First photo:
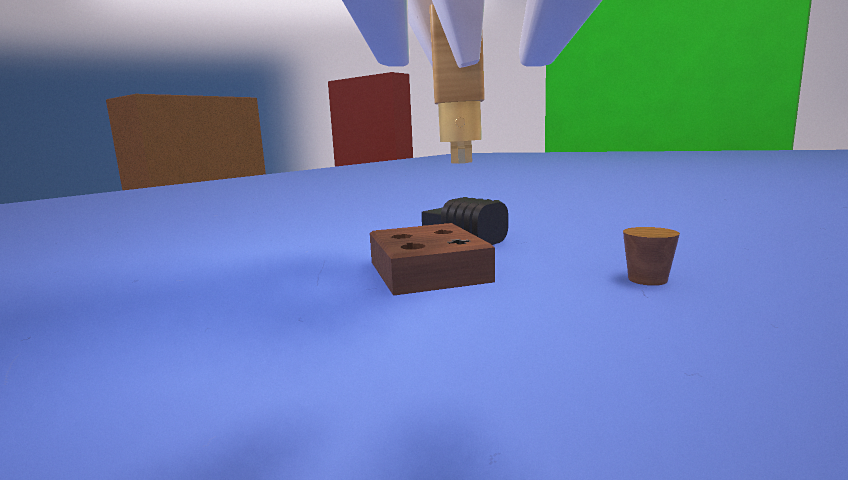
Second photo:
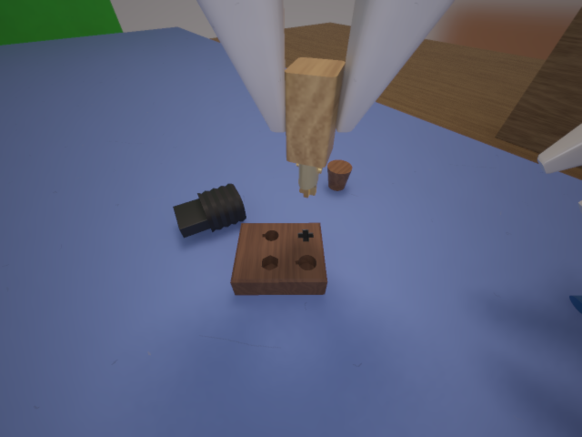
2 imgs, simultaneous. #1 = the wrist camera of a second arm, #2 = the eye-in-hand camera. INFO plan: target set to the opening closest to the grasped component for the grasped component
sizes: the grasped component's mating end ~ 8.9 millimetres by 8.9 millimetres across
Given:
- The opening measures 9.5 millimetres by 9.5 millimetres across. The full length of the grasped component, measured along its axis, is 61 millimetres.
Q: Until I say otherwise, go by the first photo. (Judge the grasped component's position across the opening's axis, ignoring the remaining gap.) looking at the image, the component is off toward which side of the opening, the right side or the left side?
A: the right side
